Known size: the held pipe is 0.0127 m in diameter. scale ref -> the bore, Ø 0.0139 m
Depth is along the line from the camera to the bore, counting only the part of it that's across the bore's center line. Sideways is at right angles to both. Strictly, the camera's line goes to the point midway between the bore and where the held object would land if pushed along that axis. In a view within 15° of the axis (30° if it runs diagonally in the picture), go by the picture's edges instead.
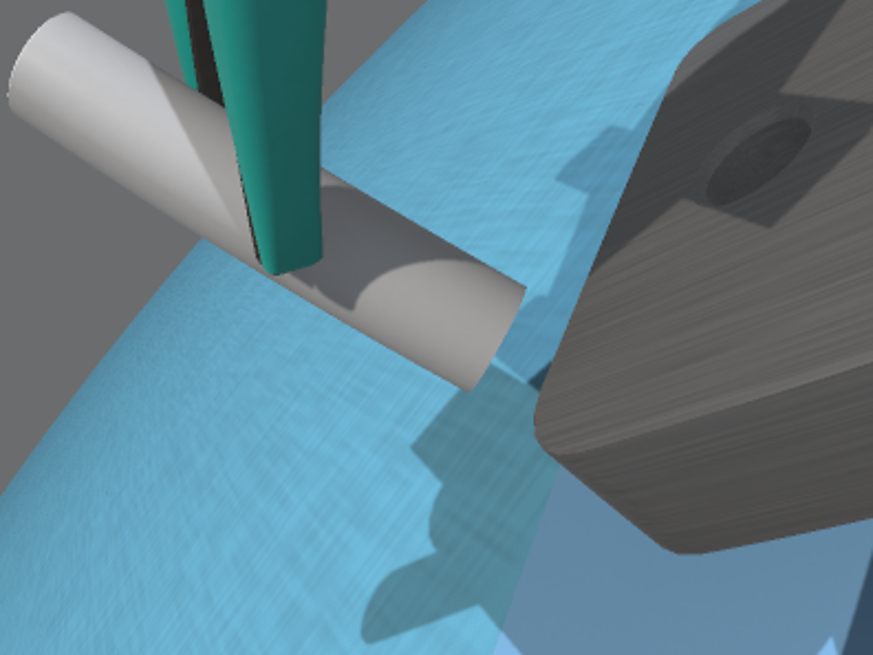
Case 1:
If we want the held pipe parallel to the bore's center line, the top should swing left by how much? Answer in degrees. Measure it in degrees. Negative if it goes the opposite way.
-17
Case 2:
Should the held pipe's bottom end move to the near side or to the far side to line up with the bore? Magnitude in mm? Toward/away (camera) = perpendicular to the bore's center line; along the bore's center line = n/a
Far side, 1.1 mm
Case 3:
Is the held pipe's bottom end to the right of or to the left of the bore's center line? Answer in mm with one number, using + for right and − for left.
-33.3
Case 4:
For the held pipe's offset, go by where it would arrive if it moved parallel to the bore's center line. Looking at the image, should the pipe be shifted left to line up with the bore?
No
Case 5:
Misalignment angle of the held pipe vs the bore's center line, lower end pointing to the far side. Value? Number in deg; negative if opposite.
-14
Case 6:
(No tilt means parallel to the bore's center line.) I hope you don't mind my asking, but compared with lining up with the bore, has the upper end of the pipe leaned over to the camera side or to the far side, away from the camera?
Far side
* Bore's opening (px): [751, 152]
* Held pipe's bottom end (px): [496, 339]
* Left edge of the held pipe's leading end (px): [467, 390]
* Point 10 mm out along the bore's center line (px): [696, 84]
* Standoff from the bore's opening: 4.7 mm
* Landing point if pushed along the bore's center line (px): [527, 367]
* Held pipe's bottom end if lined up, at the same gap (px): [725, 120]
